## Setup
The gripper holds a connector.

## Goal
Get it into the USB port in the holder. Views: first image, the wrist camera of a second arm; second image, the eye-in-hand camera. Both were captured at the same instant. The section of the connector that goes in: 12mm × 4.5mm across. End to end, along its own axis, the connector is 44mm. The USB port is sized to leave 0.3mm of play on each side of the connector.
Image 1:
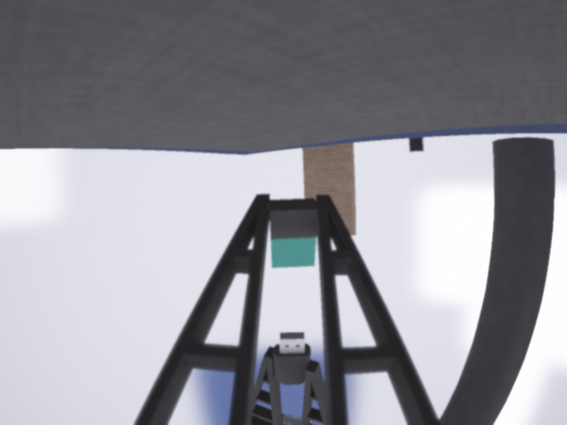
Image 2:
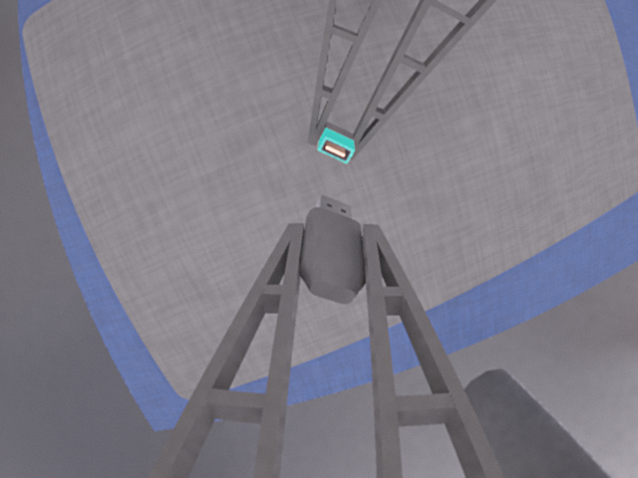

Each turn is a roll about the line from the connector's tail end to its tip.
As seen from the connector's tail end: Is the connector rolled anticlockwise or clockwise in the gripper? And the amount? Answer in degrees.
24 degrees clockwise
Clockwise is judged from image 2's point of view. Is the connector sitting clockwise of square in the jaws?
Yes
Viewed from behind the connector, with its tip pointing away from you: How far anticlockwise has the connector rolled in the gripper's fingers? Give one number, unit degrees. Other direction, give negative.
-24
